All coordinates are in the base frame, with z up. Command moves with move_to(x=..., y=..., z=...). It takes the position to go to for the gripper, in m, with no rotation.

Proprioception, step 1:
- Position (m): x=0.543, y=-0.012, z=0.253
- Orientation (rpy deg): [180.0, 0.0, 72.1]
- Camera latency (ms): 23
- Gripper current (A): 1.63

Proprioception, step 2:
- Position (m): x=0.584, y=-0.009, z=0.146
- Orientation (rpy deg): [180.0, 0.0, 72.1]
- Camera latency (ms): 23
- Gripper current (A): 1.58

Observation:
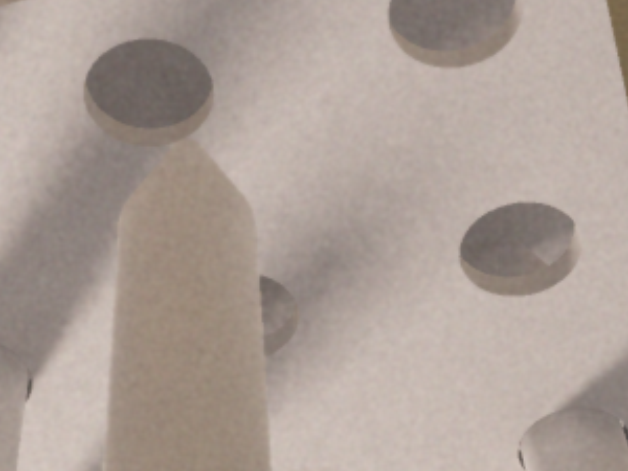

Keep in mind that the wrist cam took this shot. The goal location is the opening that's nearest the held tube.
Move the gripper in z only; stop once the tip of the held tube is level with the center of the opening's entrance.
move_to(x=0.584, y=-0.009, z=0.134)
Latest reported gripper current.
1.58 A
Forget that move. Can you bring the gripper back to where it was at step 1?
move_to(x=0.543, y=-0.012, z=0.253)
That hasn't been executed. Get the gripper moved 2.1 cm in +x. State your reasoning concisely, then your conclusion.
Now at x=0.584, y=-0.009, z=0.146
Move by x=0.021, y=0.000, z=0.000
x: 0.584 + 0.021 = 0.605
y: -0.009 + 0.000 = -0.009
z: 0.146 + 0.000 = 0.146
Final answer: move_to(x=0.605, y=-0.009, z=0.146)
